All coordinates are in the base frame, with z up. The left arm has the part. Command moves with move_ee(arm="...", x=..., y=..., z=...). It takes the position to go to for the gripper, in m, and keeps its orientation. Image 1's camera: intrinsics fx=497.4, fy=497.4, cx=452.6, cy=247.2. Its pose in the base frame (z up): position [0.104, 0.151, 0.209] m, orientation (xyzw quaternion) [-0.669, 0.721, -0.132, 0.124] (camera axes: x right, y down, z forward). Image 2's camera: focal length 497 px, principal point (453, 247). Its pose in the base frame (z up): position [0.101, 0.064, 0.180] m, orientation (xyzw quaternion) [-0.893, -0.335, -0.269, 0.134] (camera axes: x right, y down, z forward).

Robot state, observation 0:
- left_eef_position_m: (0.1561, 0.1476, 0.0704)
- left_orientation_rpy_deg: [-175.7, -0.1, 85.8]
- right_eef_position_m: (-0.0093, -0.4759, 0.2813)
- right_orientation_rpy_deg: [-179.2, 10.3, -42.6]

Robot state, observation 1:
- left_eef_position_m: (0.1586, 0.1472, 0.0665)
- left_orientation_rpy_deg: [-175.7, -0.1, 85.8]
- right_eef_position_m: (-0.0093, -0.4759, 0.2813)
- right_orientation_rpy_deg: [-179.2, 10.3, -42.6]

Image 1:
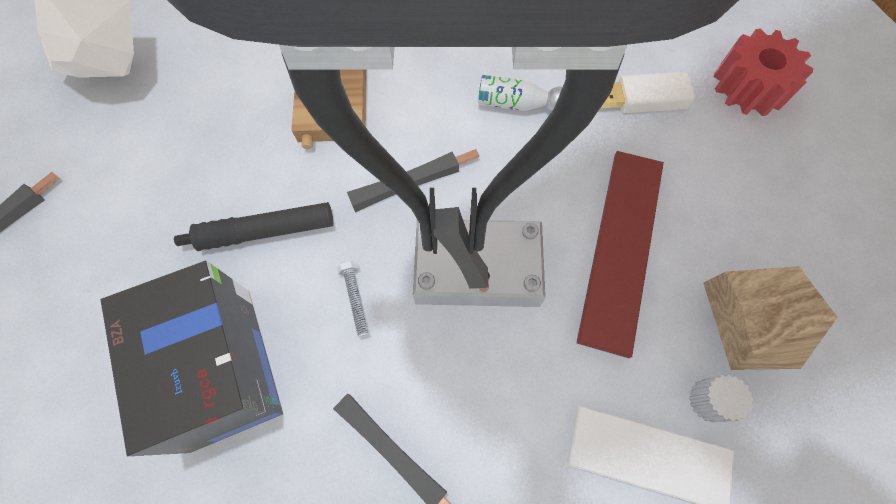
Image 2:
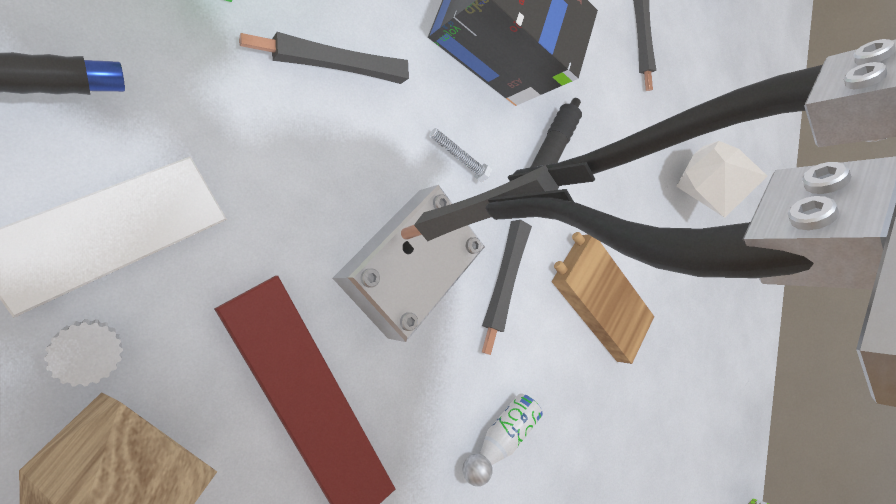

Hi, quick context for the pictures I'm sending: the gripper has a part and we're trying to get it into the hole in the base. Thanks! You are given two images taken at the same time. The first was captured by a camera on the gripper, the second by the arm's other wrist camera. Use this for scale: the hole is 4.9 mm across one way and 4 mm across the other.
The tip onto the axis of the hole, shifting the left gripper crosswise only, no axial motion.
move_ee(arm="left", x=0.1647, y=0.1464, z=0.0665)
